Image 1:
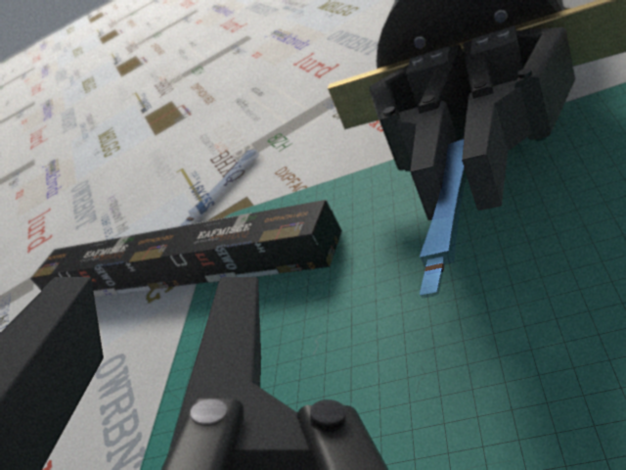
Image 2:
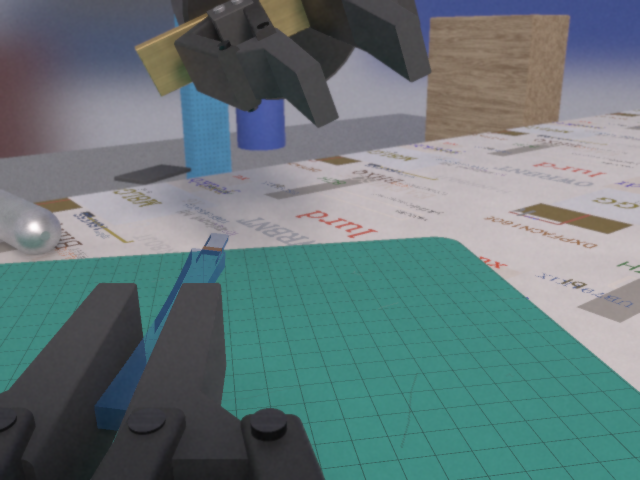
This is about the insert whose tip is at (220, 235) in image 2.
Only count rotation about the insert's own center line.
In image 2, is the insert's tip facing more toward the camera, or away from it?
away

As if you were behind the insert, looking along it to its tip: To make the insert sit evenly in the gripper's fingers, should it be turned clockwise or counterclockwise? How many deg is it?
6° counterclockwise

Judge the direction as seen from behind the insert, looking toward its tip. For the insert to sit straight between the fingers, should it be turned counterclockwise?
yes
